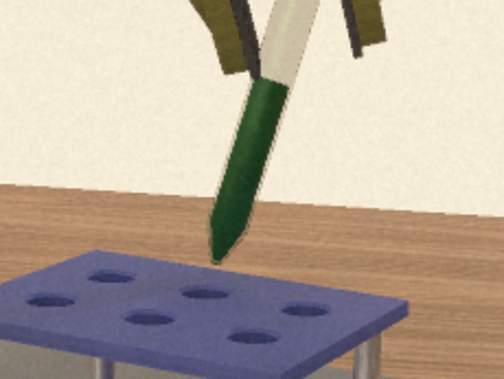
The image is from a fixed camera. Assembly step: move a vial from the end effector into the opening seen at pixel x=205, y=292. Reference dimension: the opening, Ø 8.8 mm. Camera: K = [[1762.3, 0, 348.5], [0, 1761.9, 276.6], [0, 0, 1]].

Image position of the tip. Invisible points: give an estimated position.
(215, 263)
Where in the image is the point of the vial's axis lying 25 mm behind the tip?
(253, 140)
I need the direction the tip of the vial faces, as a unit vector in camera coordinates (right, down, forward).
[-0.31, 0.93, 0.20]
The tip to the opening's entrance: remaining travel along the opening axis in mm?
2.3 mm
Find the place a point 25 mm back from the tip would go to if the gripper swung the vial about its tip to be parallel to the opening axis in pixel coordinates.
(219, 134)
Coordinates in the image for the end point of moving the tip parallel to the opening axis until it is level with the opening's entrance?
(215, 275)
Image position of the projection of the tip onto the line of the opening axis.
(205, 280)
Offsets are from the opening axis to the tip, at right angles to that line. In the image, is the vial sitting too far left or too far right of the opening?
Right
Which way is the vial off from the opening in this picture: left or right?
right
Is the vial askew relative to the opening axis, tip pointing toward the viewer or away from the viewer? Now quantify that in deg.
1° toward
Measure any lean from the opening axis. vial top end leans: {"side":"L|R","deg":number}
{"side":"R","deg":15}
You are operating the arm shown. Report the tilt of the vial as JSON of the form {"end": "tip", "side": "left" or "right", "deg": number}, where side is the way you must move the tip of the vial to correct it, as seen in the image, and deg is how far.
{"end": "tip", "side": "right", "deg": 15}
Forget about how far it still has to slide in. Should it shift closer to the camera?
Yes
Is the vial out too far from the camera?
Yes
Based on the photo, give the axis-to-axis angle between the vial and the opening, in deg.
15
